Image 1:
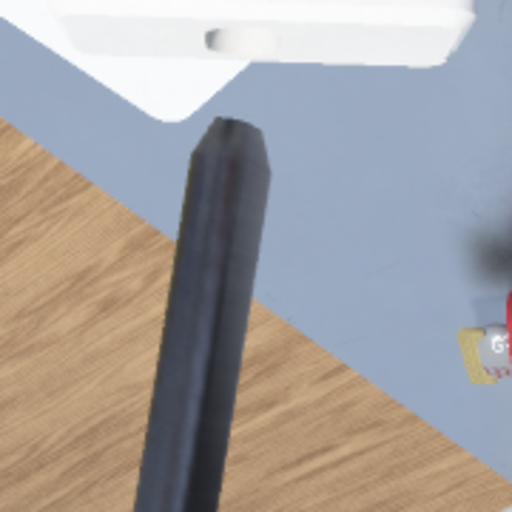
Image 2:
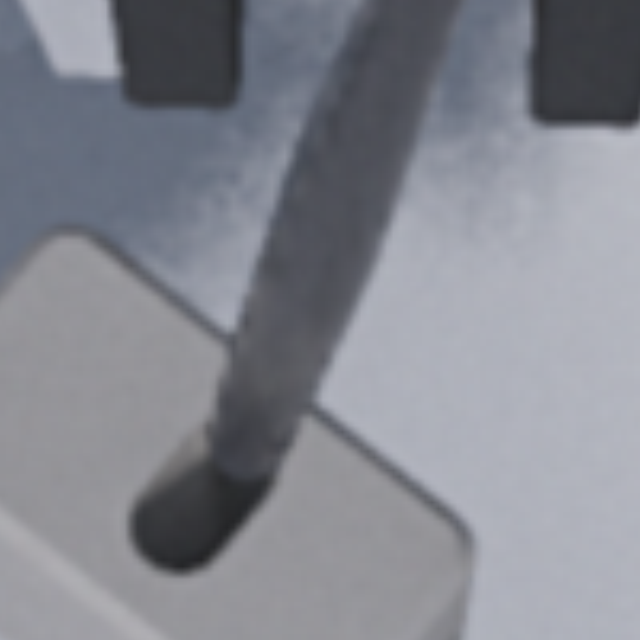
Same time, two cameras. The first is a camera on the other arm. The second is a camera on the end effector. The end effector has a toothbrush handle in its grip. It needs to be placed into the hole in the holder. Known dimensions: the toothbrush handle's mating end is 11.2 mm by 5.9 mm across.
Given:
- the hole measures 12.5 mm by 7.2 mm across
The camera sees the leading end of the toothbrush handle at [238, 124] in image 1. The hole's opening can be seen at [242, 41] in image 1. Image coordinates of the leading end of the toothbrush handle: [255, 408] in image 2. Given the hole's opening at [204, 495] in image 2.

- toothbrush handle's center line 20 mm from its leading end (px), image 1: [205, 326]
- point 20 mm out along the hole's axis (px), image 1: [236, 252]
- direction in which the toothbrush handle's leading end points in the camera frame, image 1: [0.16, -0.99, 0.03]
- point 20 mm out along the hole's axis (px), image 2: [194, 415]
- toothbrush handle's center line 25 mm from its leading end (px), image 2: [287, 327]
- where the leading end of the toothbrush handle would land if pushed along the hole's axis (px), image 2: [257, 437]
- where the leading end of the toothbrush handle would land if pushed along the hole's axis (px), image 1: [240, 53]
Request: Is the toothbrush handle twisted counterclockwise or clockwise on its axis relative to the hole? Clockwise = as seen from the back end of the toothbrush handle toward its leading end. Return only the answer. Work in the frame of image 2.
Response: counterclockwise
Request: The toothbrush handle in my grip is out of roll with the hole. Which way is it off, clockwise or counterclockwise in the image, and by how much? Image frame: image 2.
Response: Counterclockwise, by 24°.
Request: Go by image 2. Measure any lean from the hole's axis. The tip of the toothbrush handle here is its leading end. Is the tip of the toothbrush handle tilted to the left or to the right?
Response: The tip is tilted to the left.
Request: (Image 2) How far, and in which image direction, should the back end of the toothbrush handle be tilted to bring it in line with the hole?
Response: 5° to the left
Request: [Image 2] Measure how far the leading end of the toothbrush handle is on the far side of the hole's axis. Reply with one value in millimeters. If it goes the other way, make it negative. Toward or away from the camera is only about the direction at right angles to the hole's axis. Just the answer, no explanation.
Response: 4
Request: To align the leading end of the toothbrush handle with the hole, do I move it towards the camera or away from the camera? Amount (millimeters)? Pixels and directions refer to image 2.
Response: 4 mm towards
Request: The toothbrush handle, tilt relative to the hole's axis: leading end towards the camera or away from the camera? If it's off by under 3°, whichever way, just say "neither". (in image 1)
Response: neither
